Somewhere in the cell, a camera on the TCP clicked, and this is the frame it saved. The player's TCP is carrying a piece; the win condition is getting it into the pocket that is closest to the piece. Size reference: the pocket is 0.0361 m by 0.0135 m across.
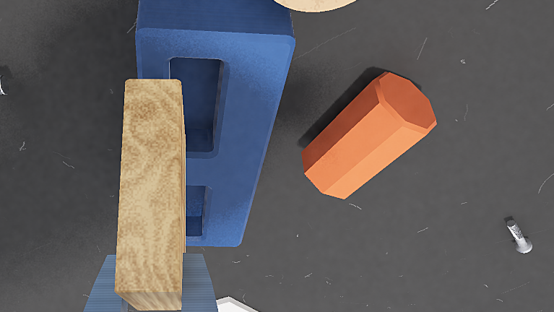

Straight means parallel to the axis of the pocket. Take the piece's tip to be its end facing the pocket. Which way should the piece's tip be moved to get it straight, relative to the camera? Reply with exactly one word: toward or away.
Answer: away
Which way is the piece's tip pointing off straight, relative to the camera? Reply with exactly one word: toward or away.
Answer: toward
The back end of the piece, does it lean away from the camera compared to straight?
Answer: Yes
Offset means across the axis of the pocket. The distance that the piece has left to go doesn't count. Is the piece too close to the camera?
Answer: Yes.
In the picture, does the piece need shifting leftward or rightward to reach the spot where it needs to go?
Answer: It needs shifting rightward.
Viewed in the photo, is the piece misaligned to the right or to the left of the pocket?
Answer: Left
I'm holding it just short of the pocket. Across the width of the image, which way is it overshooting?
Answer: To the left.
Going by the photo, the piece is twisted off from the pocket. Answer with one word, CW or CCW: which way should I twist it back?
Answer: CW
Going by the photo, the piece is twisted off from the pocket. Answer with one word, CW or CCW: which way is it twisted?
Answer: CCW
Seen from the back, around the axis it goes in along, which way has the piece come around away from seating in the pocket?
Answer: Counterclockwise
